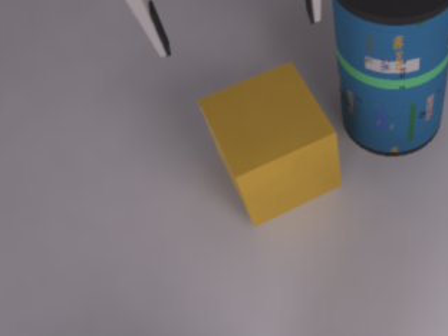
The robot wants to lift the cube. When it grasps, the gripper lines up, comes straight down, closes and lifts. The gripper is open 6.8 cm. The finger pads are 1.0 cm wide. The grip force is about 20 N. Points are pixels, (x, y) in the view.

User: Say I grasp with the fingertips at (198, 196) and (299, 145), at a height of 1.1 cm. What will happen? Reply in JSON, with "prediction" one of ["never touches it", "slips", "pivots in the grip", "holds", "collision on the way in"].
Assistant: {"prediction": "collision on the way in"}
